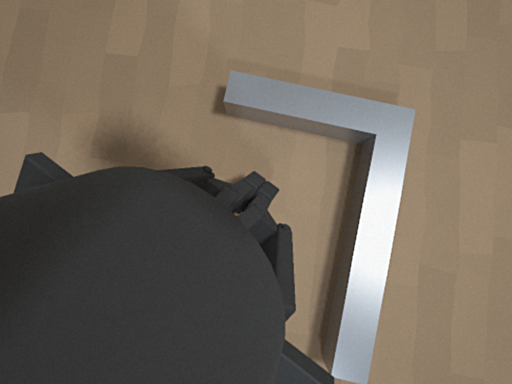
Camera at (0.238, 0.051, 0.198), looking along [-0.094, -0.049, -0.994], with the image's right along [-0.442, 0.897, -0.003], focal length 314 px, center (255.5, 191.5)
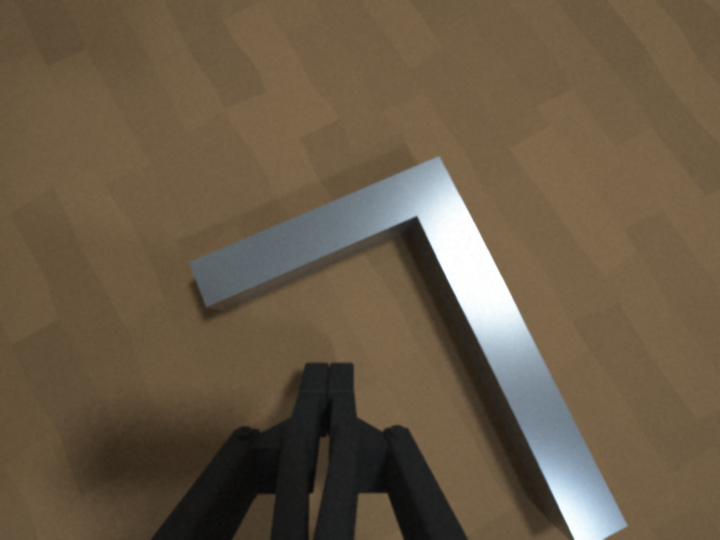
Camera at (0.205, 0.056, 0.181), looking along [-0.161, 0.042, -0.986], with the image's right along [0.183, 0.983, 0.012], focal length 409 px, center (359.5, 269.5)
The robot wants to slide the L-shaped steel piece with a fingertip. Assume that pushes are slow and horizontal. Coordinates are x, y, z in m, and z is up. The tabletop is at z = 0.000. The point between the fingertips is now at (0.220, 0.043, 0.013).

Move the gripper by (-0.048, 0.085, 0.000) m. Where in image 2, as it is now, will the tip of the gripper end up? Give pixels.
(509, 231)

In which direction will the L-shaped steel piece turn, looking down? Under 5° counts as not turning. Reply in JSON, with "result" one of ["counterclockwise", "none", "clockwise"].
{"result": "none"}

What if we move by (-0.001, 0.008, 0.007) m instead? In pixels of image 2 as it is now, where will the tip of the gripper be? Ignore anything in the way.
(349, 379)

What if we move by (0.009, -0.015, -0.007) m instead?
(299, 411)

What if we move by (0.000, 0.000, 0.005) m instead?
(329, 385)

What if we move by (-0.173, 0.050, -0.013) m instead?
(371, 10)
